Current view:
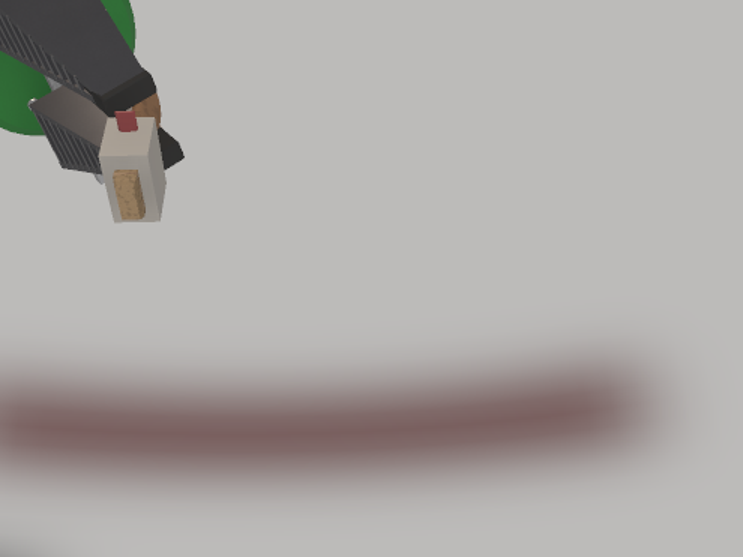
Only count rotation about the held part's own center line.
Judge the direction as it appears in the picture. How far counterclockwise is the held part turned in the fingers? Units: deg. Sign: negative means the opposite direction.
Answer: -11
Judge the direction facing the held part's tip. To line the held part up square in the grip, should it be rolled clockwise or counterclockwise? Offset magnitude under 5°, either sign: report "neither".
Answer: counterclockwise
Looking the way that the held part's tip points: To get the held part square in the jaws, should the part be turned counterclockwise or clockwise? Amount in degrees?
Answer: clockwise, 11°
